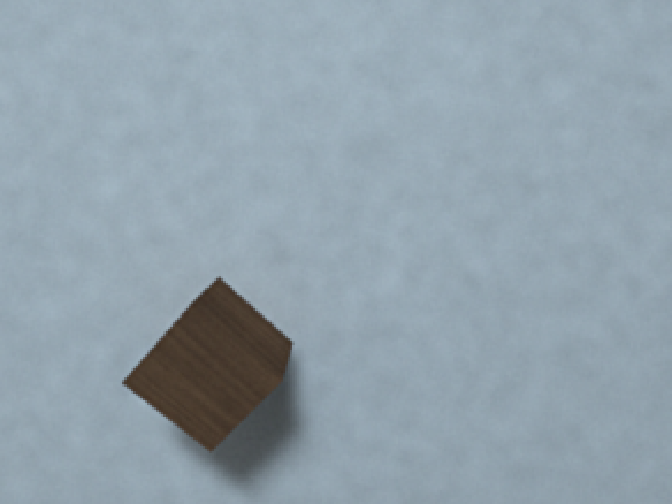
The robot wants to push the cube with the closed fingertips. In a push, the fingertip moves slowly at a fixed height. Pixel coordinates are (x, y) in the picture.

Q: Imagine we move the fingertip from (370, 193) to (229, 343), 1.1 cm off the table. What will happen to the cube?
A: It slides along with almost no turn.
